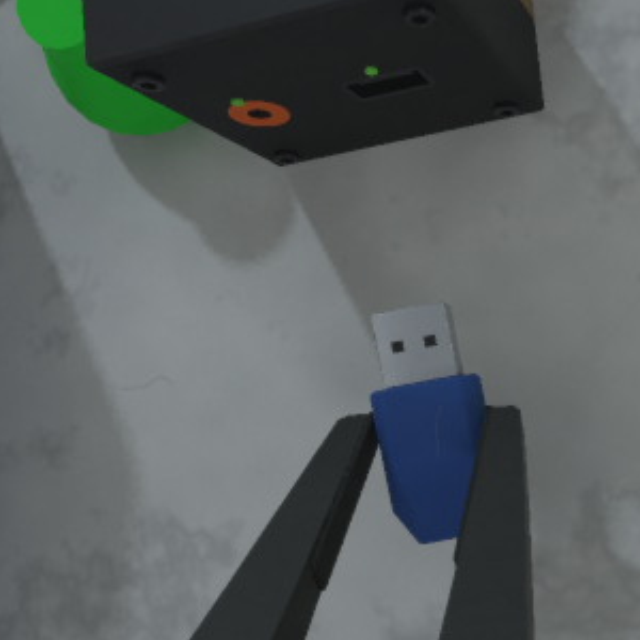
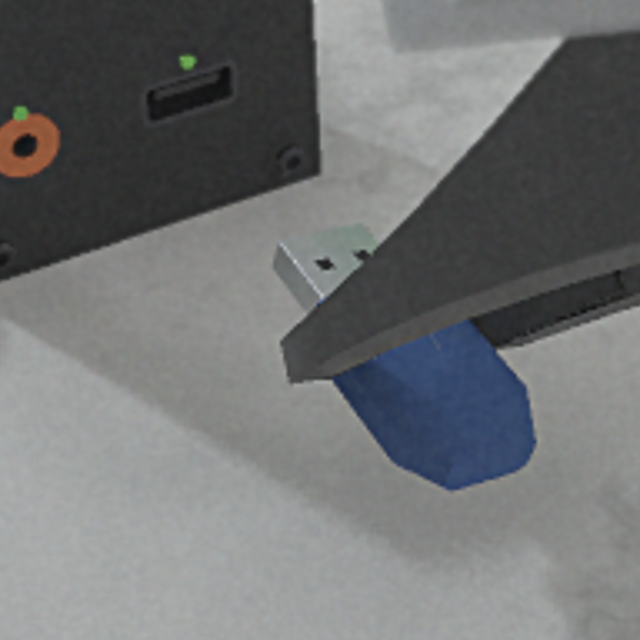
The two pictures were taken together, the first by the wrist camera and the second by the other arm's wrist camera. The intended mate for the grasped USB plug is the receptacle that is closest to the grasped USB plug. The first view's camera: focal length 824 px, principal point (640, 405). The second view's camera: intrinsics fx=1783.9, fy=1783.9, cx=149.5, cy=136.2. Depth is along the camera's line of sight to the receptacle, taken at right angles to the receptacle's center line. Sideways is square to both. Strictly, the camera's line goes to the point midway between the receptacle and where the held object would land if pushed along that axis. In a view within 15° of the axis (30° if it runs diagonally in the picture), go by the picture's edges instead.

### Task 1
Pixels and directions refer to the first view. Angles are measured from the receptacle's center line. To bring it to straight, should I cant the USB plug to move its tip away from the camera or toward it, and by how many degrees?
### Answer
Tip away from the camera, 5°
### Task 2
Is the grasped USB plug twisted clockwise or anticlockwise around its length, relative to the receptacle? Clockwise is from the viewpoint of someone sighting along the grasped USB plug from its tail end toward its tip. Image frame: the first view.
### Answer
Clockwise
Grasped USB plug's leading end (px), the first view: (410, 309)
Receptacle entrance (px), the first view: (388, 84)
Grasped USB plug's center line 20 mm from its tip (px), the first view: (434, 431)
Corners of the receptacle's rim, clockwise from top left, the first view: (345, 85), (416, 69), (431, 83), (362, 98)
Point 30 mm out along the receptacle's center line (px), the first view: (406, 262)
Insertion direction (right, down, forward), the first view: [-0.12, -0.99, 0.07]
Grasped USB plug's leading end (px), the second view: (316, 244)
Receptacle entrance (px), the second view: (189, 94)
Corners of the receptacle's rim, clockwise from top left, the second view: (145, 91), (230, 65), (232, 96), (149, 122)
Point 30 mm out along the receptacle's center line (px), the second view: (287, 210)
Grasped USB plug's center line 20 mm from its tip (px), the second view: (404, 354)
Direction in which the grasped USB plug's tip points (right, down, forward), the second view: [-0.43, -0.58, 0.69]
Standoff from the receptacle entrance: 3.78 cm
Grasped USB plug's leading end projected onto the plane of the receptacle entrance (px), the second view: (189, 94)
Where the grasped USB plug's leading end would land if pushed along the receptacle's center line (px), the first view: (388, 84)
